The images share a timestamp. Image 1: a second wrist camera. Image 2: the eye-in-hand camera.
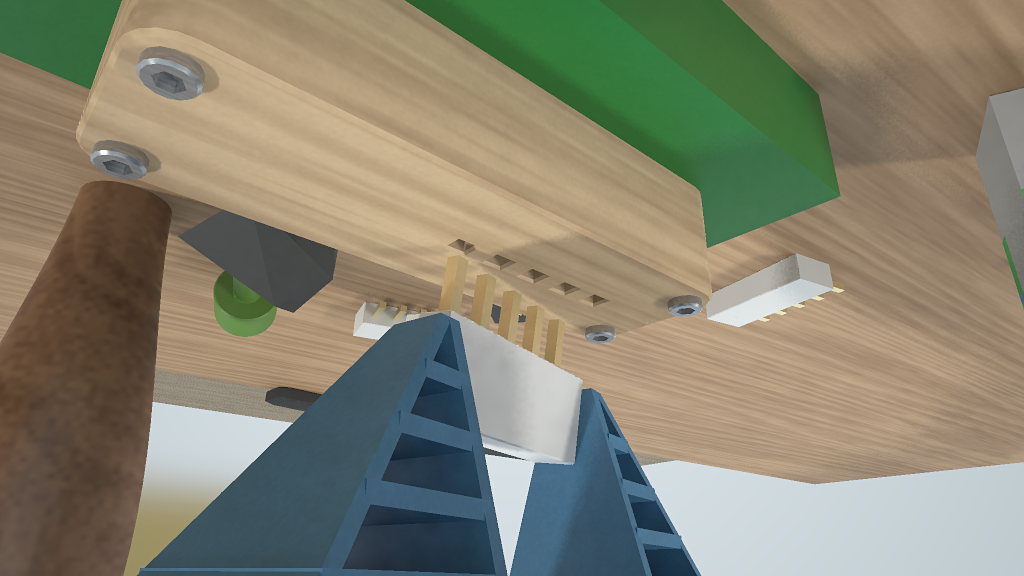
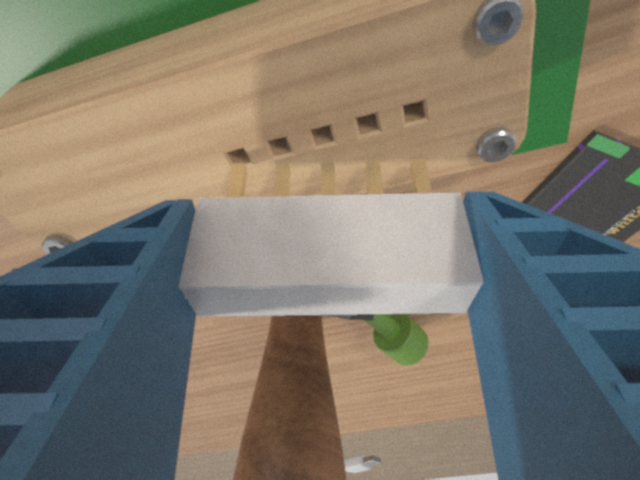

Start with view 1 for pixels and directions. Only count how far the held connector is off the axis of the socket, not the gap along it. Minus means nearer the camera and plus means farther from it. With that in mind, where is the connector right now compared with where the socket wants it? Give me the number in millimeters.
+3 mm

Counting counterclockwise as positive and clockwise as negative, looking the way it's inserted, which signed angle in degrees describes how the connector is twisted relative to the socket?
-15°

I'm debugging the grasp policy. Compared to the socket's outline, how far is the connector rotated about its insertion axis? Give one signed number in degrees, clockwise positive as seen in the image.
15°

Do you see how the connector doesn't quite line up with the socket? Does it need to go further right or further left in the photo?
It needs to go further right.

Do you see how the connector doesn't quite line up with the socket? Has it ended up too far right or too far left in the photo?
It's ended up too far left.

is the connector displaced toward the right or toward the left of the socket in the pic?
toward the left

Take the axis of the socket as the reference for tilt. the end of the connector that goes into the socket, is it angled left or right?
right

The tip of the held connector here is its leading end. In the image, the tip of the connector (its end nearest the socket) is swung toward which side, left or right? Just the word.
right

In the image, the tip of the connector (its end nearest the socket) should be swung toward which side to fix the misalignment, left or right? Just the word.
left

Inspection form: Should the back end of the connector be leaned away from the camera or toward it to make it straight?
The back end should be leaned 4° toward the camera.
